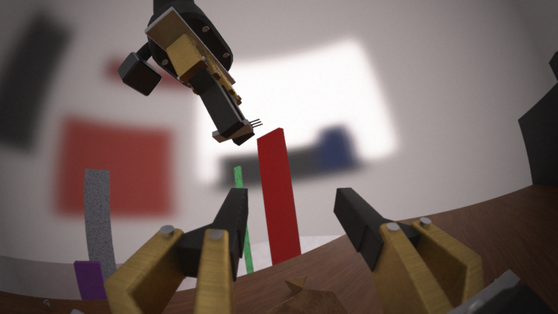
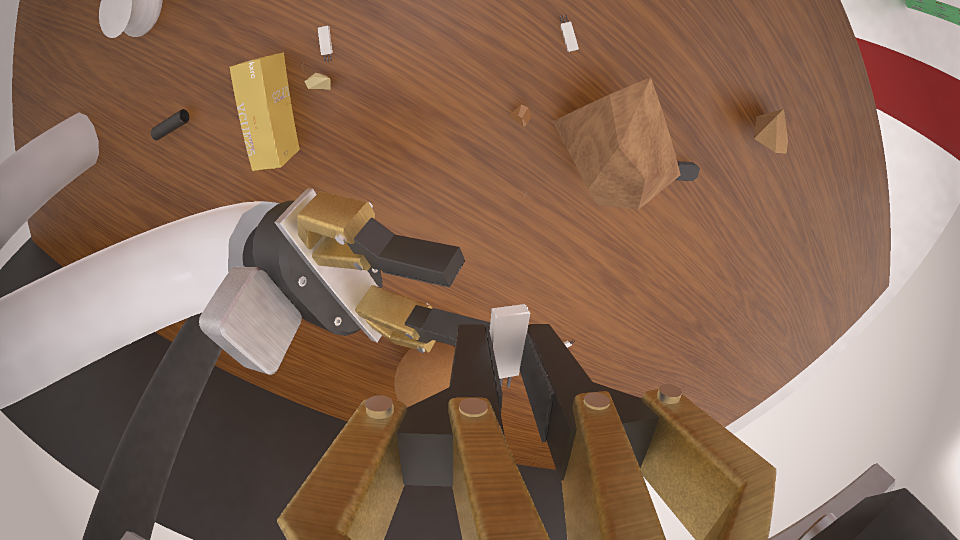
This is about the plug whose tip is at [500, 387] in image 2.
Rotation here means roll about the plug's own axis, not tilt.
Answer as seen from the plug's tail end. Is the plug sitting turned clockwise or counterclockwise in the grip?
counterclockwise
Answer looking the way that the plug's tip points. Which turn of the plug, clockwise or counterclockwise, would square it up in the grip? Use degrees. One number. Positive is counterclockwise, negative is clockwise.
-11
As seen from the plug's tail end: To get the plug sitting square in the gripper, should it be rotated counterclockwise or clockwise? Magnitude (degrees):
clockwise, 11°
